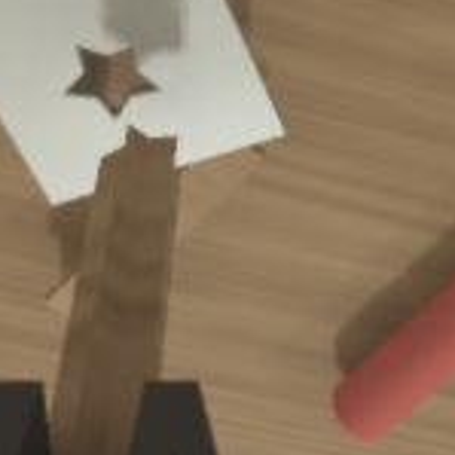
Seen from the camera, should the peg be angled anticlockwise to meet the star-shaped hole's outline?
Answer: Yes

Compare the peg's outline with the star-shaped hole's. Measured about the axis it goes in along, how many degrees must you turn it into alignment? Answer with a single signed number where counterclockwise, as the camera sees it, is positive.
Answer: +19 degrees

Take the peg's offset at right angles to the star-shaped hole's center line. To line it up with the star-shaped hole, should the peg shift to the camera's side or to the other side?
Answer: the camera's side

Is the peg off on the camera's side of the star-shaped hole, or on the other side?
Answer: the other side

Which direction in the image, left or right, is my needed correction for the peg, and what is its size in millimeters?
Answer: Left, 5.3 mm

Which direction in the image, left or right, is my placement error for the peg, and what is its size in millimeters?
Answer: Right, 5.3 mm
